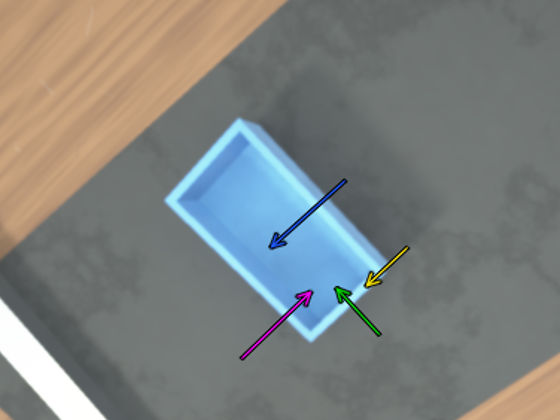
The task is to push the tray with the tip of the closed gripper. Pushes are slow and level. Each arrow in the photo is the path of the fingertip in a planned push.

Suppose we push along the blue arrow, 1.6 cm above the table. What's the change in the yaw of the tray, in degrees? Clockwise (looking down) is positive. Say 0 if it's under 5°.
0
